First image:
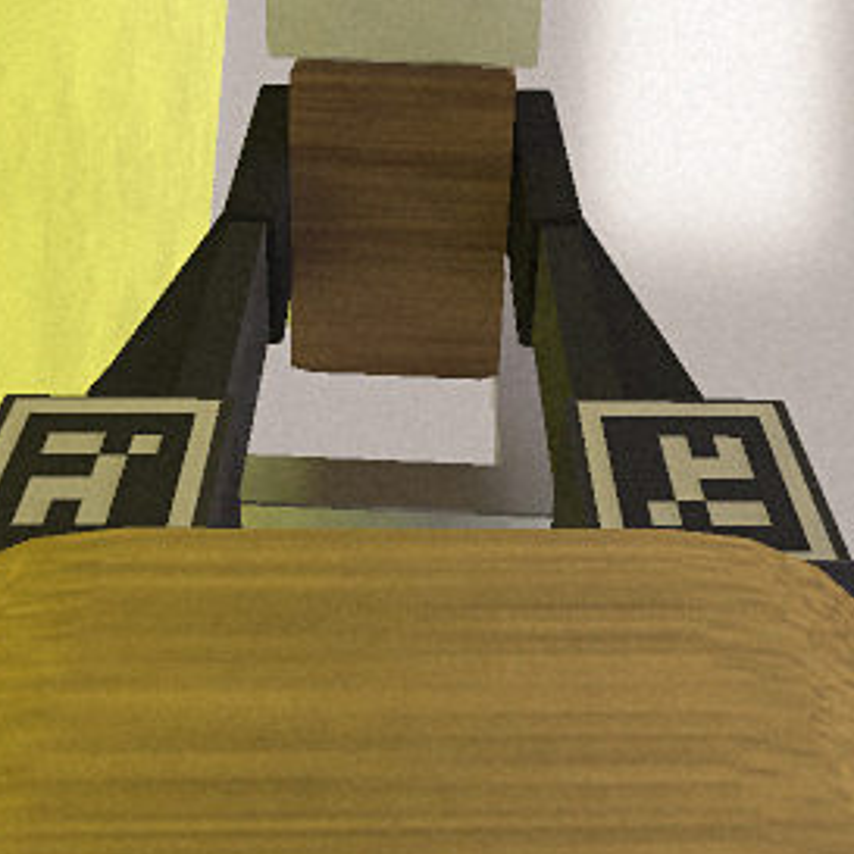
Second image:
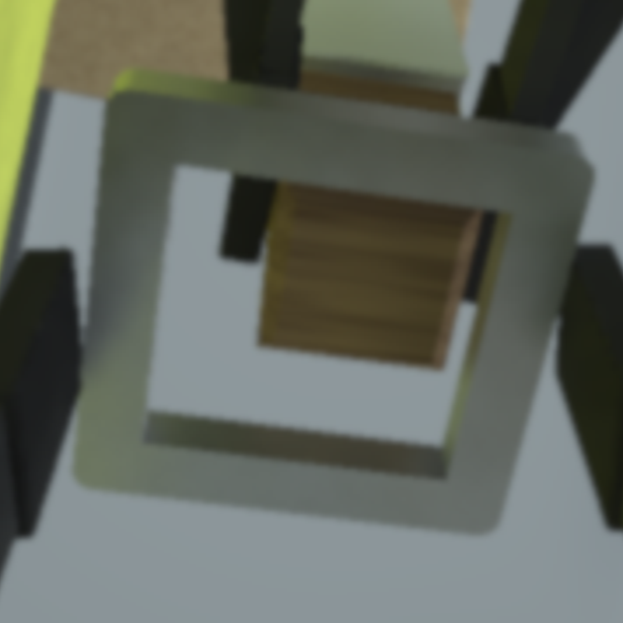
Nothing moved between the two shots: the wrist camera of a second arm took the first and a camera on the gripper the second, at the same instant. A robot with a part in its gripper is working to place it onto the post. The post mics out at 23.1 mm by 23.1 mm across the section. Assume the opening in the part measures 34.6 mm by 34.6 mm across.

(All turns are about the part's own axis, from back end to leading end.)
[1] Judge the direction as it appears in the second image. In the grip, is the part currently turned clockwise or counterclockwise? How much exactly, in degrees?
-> clockwise, 9°
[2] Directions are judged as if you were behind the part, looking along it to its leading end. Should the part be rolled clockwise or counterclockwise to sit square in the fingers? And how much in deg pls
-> counterclockwise, 9°
